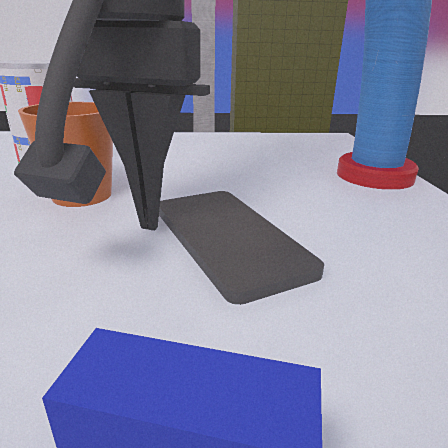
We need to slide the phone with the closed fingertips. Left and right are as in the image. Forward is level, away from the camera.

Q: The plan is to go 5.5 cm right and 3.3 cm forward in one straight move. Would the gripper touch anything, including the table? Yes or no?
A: Yes
